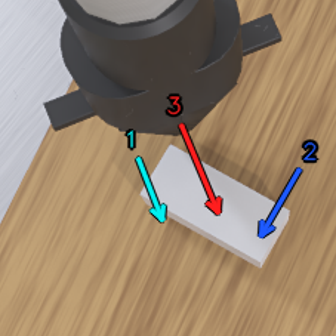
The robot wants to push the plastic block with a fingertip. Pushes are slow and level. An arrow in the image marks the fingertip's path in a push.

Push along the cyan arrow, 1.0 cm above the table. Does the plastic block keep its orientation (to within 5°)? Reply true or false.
false
